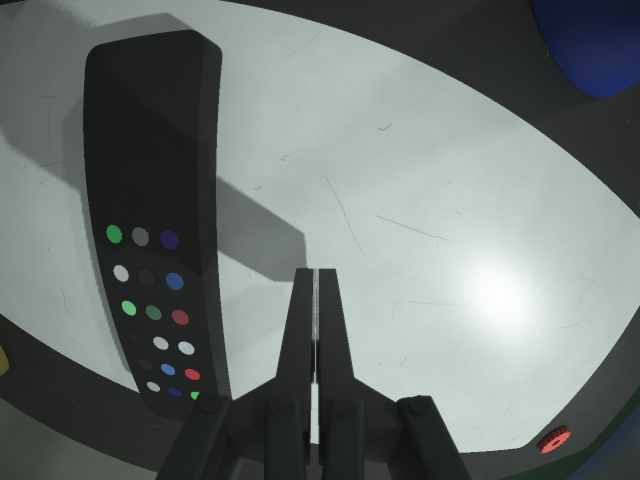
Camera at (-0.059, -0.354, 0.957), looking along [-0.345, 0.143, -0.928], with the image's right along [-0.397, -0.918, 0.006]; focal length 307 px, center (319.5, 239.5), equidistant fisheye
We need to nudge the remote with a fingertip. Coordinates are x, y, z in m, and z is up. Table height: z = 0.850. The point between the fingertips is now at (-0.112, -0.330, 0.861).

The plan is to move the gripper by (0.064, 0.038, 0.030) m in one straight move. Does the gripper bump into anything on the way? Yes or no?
No

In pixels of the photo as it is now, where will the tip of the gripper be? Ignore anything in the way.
(90, 198)

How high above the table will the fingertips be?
0.041 m
